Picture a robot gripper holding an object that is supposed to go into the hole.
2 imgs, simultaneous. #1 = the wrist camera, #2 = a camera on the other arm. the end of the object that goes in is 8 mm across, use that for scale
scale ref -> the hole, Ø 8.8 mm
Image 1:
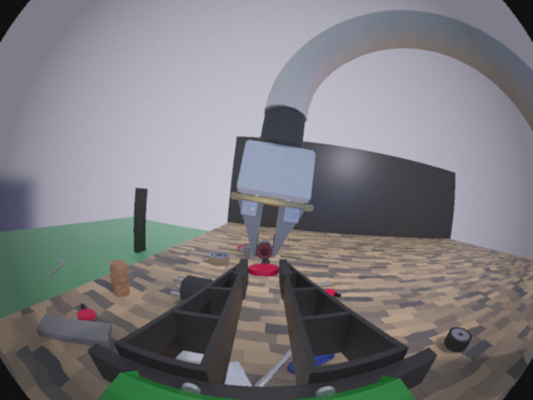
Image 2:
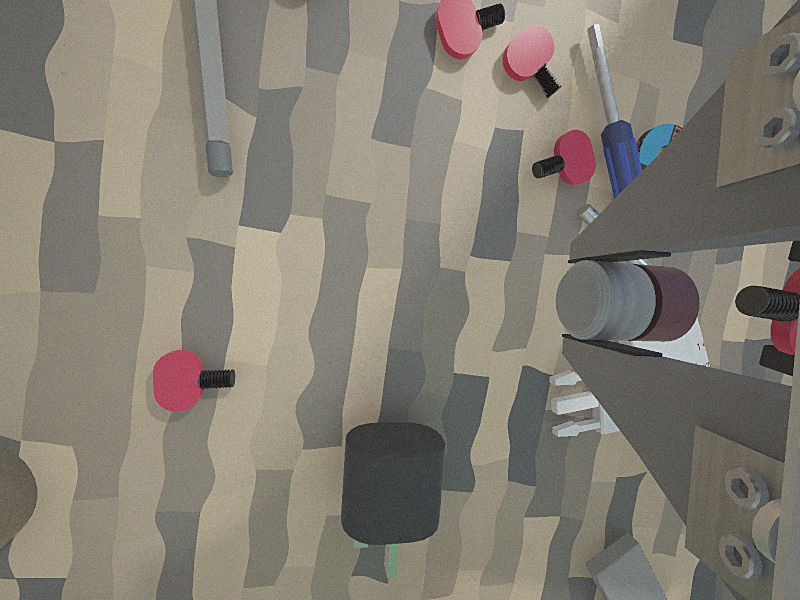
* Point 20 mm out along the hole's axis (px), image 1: (264, 258)
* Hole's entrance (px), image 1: (264, 252)
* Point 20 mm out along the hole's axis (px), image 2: (730, 307)
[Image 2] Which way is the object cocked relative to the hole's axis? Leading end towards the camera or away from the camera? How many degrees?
Away, 1.0°
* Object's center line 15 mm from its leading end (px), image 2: (795, 308)
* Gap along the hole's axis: 0.0272 m
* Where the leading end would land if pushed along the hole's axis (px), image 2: (662, 295)
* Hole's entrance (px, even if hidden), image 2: (664, 304)
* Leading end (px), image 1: (266, 261)
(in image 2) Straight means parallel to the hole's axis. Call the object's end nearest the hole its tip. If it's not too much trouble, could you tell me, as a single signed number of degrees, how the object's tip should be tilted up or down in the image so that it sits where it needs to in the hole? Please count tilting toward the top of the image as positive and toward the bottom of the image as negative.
-5.1°
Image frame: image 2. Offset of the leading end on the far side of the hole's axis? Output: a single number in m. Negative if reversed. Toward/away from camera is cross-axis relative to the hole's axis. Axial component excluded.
0.0007
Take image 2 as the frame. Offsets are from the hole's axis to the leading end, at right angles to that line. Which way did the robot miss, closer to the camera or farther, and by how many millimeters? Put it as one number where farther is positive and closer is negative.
+0.7 mm
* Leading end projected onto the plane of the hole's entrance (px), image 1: (266, 253)
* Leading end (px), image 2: (750, 300)
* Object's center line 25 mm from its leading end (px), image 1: (263, 271)
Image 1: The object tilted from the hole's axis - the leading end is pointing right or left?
Right
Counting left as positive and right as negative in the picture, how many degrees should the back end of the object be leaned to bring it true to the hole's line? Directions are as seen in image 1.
-4.9°
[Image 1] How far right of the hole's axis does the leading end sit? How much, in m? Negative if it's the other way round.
0.0020
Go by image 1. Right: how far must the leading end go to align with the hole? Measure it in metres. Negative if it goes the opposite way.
-0.0020
